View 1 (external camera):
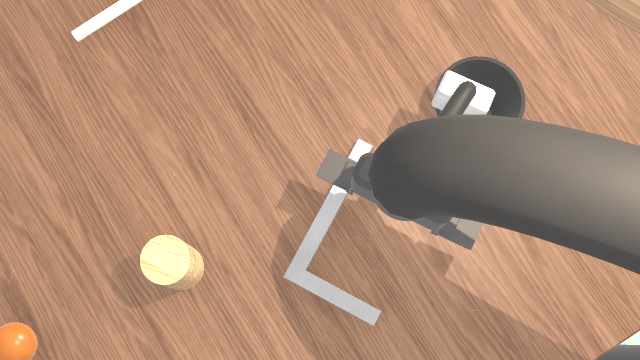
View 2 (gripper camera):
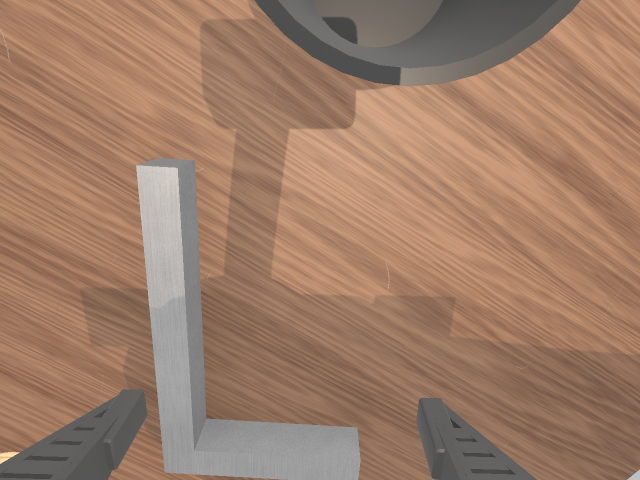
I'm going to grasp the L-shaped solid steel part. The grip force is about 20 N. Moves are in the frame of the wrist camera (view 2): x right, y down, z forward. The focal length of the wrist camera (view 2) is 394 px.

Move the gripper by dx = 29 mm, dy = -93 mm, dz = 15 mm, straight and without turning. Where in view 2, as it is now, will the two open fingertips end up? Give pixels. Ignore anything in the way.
(259, 83) and (498, 88)

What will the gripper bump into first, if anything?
Nothing
